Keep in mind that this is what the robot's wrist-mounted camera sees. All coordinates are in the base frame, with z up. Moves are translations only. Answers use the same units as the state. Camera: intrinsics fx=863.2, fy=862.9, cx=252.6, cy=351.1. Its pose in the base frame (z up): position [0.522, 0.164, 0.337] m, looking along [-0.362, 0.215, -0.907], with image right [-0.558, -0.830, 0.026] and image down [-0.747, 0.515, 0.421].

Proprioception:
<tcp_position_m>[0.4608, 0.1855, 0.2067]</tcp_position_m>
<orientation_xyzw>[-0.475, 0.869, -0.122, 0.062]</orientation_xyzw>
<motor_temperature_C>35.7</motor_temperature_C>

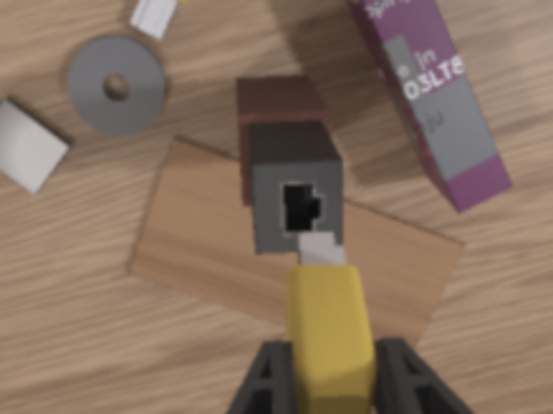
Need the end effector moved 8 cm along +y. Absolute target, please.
[0.4608, 0.2655, 0.2067]
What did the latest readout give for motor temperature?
35.7 C
